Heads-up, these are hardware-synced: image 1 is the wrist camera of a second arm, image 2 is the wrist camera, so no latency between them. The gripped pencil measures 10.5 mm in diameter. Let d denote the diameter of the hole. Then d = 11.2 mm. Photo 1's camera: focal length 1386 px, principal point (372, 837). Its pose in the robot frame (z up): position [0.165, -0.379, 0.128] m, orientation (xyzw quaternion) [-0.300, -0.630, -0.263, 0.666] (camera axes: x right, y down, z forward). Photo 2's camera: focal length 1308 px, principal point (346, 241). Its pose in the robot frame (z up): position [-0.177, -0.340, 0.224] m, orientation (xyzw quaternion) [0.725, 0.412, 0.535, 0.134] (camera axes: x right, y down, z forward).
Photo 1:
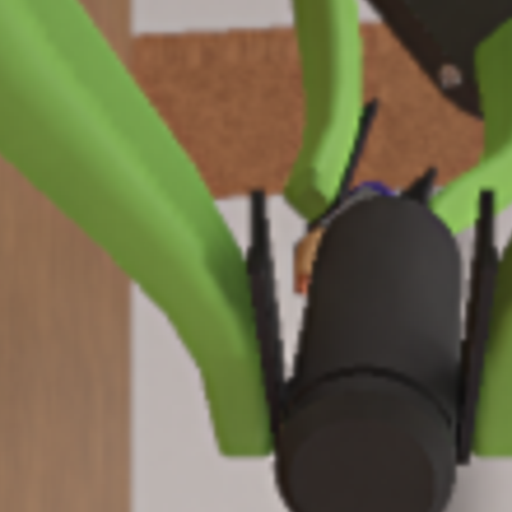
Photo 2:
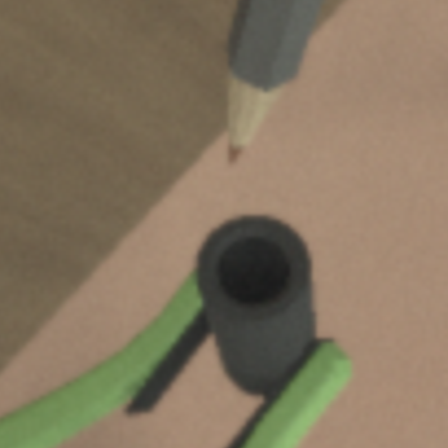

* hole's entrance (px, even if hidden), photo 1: (388, 270)
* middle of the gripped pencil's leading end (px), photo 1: (298, 291)
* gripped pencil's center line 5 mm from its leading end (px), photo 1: (304, 285)
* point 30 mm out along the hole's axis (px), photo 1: (400, 169)
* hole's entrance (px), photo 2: (252, 267)
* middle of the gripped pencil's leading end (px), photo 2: (230, 161)
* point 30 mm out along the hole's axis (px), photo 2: (237, 188)
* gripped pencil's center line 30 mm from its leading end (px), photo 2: (268, 36)
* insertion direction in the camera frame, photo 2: [0.00, 0.37, 0.93]
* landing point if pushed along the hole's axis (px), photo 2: (235, 185)
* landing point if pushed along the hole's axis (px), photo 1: (291, 324)
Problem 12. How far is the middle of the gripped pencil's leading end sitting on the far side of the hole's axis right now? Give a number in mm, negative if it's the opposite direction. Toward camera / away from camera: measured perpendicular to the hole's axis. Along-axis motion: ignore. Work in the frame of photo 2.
14.1
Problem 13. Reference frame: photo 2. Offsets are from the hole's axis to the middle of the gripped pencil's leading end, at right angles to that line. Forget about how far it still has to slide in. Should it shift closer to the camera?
Yes
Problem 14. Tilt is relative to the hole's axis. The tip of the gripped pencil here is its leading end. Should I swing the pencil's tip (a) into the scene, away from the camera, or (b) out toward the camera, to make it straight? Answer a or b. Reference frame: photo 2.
a
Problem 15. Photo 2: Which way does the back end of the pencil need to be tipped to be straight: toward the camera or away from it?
The back end needs to be tipped toward the camera.
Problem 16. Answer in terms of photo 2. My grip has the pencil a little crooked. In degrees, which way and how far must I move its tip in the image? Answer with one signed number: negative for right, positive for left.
-15.6°
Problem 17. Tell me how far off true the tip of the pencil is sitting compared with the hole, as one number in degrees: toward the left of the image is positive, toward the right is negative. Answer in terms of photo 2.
15.6°
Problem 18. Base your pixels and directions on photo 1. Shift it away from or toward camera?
Toward
